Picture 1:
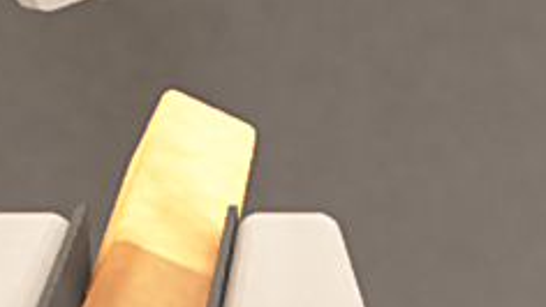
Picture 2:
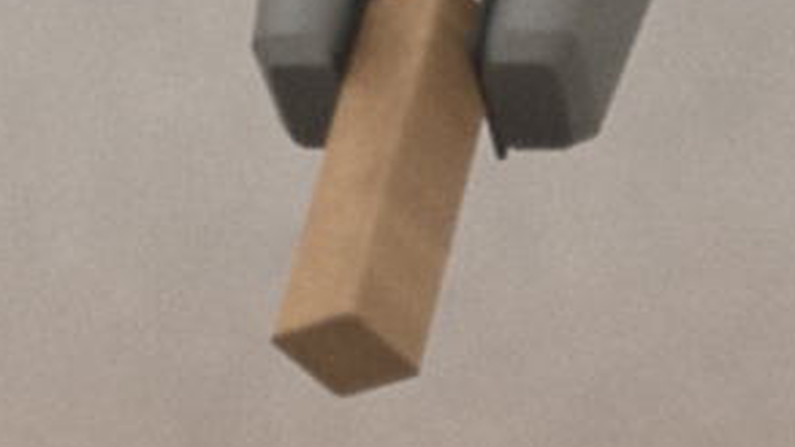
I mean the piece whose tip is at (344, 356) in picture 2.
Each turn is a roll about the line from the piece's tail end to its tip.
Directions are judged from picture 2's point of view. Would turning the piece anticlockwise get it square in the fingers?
No

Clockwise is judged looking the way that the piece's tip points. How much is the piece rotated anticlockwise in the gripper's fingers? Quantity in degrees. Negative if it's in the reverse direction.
-27
